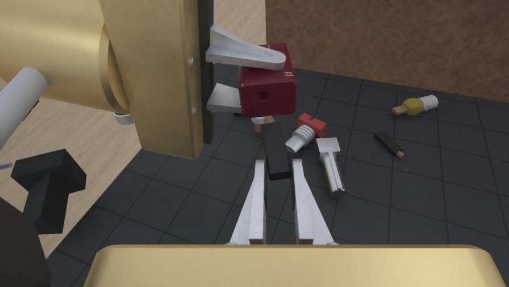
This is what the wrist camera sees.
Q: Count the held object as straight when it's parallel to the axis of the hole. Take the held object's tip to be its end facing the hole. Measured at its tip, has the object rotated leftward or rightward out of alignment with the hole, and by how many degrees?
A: Leftward, 4°

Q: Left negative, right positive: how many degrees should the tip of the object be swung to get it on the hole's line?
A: 4°

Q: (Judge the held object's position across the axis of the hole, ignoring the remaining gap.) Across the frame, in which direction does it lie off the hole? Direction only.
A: right

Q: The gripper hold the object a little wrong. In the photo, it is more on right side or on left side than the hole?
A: Right side

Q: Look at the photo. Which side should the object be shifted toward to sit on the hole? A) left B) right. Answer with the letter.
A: A

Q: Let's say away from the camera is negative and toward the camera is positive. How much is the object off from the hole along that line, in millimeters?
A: -9 mm

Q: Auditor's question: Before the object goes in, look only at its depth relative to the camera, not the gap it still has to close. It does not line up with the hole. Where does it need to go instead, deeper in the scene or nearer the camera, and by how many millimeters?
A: Nearer the camera, 9 mm

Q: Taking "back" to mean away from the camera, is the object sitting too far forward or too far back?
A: too far back

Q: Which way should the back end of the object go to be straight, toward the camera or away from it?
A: Toward the camera, by 6°.

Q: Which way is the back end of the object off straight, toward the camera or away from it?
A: Away from the camera, by 6°.

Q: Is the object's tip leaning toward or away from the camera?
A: It's leaning toward the camera.
